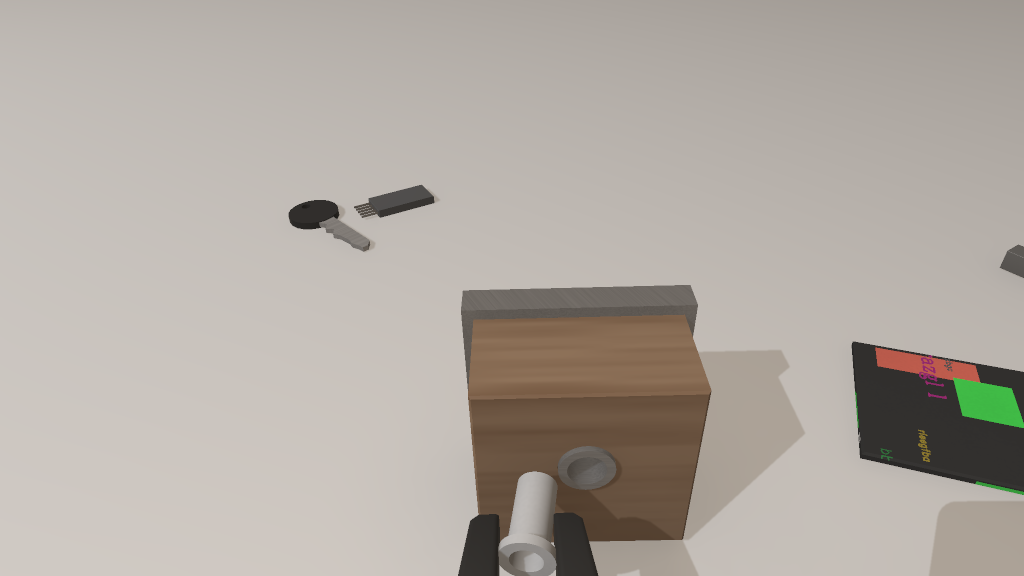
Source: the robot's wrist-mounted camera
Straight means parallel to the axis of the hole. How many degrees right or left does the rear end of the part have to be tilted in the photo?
9° right.
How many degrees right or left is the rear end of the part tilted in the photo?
9° left.
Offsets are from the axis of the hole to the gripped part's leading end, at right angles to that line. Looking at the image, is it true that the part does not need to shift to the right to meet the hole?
No
